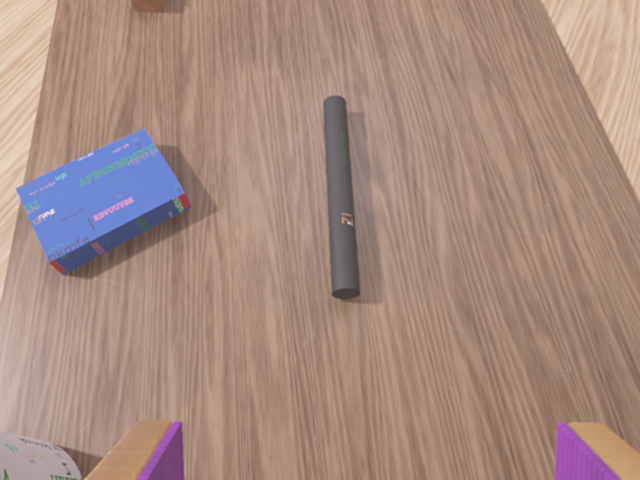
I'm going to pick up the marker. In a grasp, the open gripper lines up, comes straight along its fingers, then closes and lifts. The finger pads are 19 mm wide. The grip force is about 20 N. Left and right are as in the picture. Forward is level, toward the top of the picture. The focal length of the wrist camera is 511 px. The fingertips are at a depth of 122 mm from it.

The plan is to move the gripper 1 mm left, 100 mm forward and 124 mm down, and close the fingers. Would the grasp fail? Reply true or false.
true

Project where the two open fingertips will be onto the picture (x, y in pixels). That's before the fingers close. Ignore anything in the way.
(261, 281) and (423, 281)

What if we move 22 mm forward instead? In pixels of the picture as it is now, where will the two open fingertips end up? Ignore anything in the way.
(195, 364) and (535, 366)

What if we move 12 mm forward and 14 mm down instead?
(202, 416) and (524, 418)
